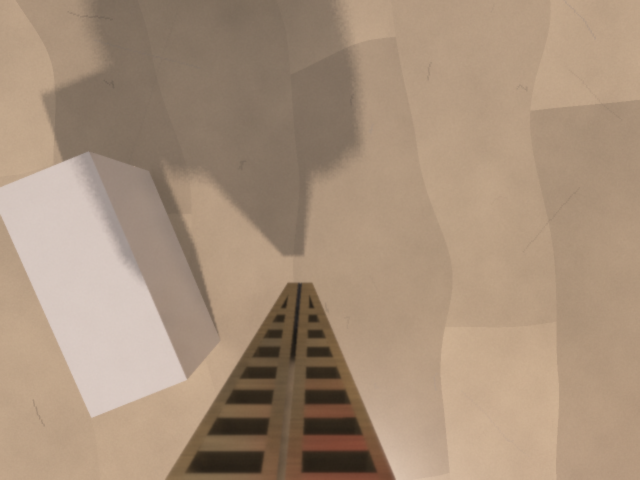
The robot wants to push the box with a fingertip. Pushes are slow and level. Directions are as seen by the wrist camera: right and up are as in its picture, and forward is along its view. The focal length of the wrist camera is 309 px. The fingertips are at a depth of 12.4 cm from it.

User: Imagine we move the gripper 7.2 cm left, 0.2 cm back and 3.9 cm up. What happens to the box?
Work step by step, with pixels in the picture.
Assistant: The push goes from (300, 299) to (116, 201).
In the picture, it goes mostly left.
The center of mass is at (124, 278). Projected to the push's height, it's at (117, 279).
The push's line passes above the center of mass.
Pushing left, above the center of mass, turns it counterclockwise.
Answer: It slides, and turns counterclockwise by about 15° (seen from above).
